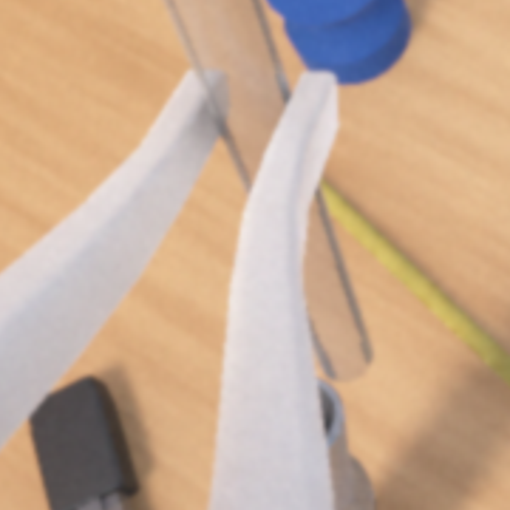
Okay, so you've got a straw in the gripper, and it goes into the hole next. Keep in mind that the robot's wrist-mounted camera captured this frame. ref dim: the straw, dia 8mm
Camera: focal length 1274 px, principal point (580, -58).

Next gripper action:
Swing the straw's back end 5° right and 3° away from the camera, pivoting on its leading end. Shift the straw 7.8 mm left and 2.9 mm toward the camera. Then guide it straight in.
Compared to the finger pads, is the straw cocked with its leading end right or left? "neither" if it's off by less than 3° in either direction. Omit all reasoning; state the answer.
neither
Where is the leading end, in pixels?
(346, 355)
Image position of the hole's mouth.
(300, 415)
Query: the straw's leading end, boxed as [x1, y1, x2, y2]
[318, 329, 373, 382]
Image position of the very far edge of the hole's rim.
(296, 383)
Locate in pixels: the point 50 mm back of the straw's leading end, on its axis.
(290, 206)
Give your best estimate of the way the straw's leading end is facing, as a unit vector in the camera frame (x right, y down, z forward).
[-0.02, 0.60, 0.80]
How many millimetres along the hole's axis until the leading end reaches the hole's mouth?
11.1 mm
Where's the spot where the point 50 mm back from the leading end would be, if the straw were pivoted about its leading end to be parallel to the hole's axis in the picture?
(326, 177)
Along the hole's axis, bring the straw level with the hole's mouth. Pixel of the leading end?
(349, 385)
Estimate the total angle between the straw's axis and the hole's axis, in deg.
6°
